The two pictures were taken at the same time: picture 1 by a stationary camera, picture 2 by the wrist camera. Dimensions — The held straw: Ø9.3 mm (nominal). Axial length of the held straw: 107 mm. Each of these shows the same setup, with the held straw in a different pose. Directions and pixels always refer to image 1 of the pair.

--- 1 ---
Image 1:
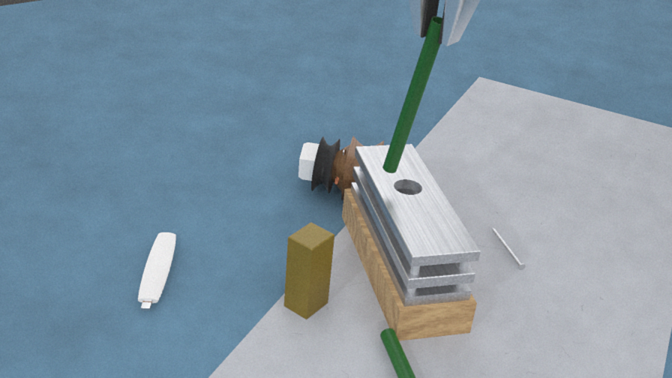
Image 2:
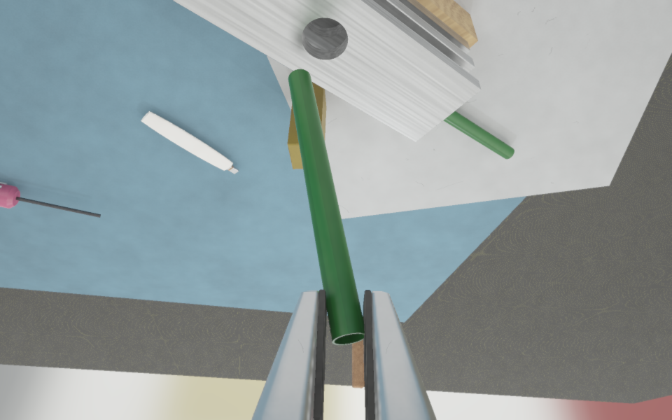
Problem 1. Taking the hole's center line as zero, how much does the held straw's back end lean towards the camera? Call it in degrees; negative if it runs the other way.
7
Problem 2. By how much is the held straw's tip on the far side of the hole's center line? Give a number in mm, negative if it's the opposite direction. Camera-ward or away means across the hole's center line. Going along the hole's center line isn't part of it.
-2.3
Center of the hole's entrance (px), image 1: (408,187)
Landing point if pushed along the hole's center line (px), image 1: (387,185)

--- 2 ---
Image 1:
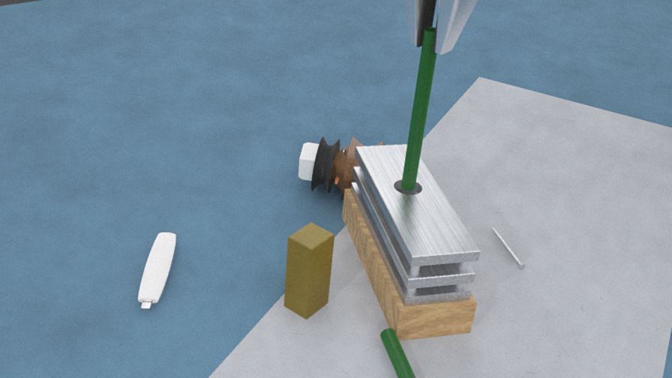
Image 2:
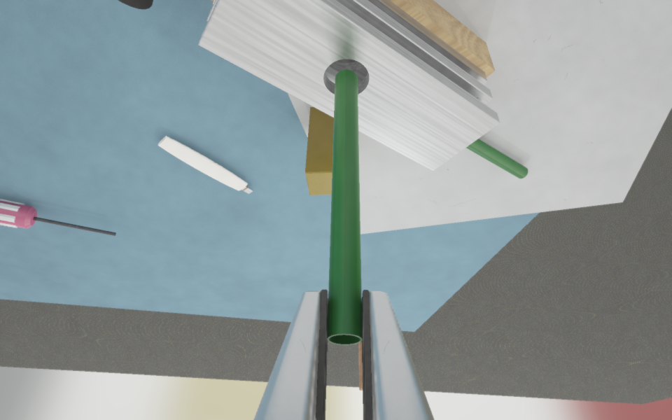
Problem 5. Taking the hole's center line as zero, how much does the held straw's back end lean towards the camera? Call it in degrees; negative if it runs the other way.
0
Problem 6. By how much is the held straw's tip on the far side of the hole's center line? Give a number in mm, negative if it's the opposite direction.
0.0
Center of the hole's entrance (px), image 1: (408,187)
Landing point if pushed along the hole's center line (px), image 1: (408,187)

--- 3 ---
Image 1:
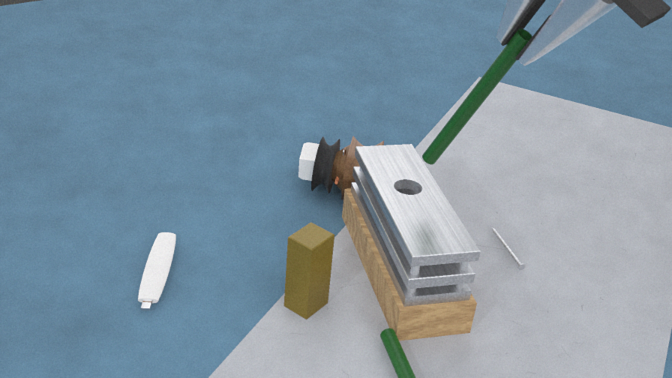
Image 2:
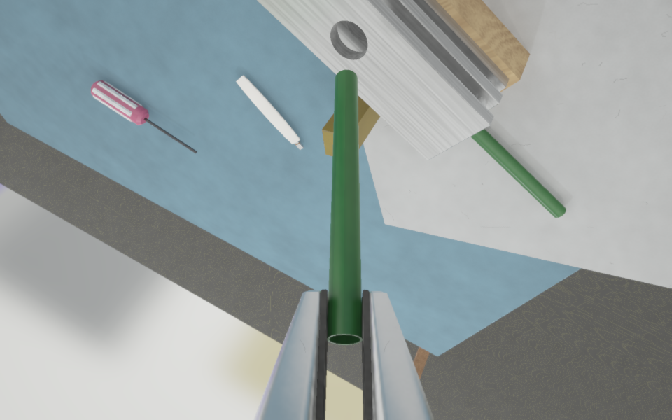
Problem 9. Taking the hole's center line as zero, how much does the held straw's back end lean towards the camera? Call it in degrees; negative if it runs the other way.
15
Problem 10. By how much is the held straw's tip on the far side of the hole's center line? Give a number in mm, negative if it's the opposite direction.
-5.5
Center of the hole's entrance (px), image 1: (408,187)
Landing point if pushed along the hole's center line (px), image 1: (422,193)

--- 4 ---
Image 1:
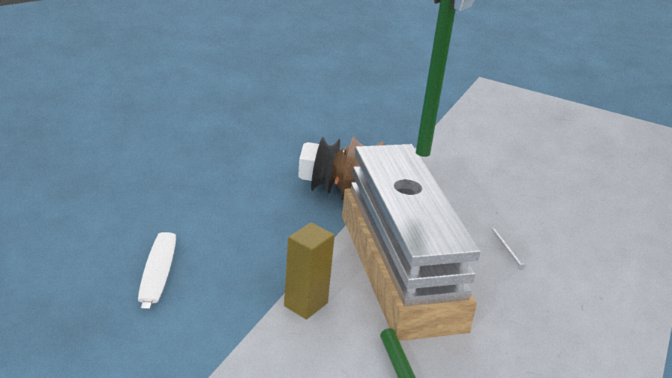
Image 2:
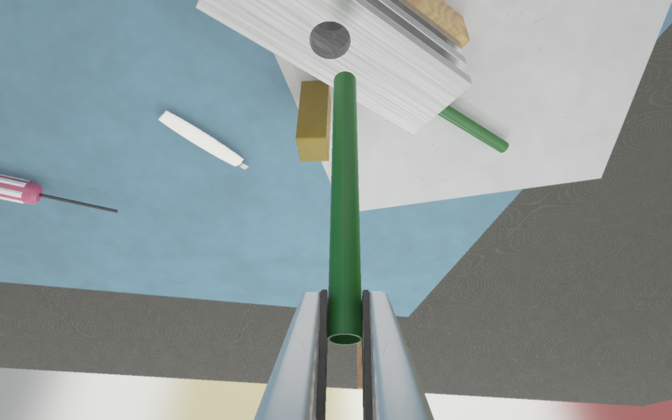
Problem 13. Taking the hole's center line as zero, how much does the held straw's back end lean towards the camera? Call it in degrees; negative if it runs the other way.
0
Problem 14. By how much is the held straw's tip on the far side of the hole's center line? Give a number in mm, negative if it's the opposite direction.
-3.6
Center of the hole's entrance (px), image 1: (408,187)
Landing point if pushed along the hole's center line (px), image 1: (416,191)
